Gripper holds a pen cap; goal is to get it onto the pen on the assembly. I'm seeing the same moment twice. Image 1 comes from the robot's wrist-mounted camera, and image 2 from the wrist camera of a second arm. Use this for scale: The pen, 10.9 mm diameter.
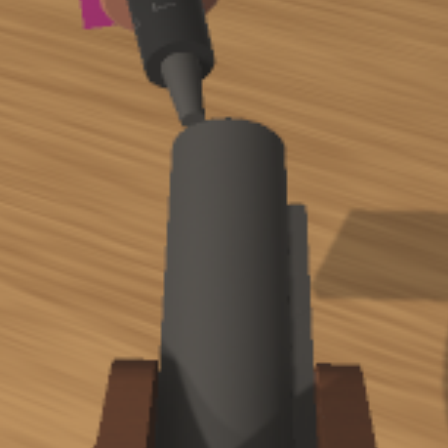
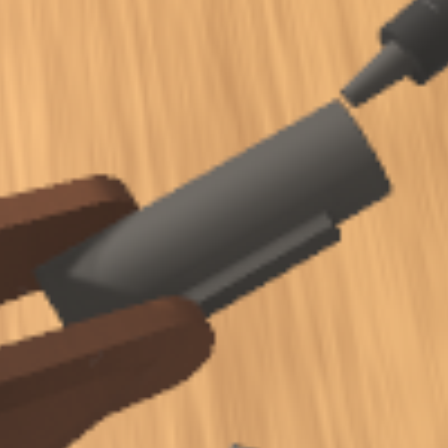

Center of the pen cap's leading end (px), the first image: (228,149)
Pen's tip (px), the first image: (192,120)
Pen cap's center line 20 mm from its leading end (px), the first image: (226,290)
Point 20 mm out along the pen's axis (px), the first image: (224,253)
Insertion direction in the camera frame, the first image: [-0.19, -0.69, 0.70]
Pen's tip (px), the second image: (348,99)
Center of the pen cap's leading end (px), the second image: (365,145)
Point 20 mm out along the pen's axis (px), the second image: (233,189)
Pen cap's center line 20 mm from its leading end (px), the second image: (236,219)
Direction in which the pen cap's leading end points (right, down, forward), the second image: [0.83, -0.50, 0.26]
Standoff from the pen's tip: 2 mm
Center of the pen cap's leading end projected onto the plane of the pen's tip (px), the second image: (375,137)
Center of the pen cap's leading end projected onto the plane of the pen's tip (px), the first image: (225,138)
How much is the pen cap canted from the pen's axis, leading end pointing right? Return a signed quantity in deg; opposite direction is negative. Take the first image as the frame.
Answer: +13
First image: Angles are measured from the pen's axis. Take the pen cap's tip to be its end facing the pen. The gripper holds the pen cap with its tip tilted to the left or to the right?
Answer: The tip is tilted to the right.
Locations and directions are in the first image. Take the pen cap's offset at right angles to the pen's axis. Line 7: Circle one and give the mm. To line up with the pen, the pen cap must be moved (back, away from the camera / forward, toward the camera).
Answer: Forward, toward the camera, 6 mm
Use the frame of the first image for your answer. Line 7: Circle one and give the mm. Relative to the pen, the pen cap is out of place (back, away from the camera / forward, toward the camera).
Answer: Back, away from the camera, 6 mm
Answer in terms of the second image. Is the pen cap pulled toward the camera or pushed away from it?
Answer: pushed
